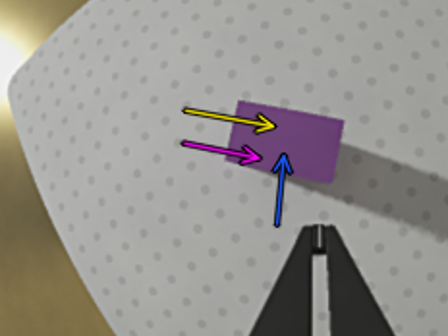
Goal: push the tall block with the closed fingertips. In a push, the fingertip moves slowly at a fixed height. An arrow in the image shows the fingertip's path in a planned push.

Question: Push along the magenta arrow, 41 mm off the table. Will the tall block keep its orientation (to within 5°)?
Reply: No.

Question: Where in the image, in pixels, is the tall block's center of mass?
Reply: [289, 148]

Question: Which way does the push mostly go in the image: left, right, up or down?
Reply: right

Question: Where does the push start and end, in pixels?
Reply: From [183, 143] to [258, 158]
